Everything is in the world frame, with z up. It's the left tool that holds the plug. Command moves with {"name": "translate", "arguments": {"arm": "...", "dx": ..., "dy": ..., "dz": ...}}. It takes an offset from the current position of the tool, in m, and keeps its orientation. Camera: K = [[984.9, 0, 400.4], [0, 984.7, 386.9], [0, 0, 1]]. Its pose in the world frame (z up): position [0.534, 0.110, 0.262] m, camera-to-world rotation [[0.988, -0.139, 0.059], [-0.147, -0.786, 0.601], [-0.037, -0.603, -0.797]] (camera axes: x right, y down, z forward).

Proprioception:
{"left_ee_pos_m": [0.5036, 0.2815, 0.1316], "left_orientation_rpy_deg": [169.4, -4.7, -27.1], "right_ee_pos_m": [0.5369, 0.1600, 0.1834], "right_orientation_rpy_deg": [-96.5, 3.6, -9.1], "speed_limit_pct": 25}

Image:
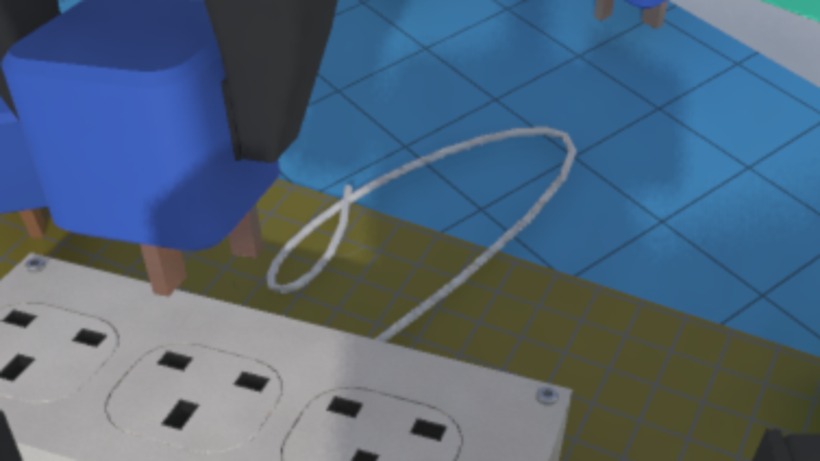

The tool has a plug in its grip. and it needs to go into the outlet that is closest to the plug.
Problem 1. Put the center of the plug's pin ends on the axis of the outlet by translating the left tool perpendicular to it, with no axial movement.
{"name": "translate", "arguments": {"arm": "left", "dx": -0.0023, "dy": -0.0040, "dz": 0.0008}}
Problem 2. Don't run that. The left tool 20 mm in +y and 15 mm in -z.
{"name": "translate", "arguments": {"arm": "left", "dx": 0.0000, "dy": 0.0200, "dz": -0.0150}}
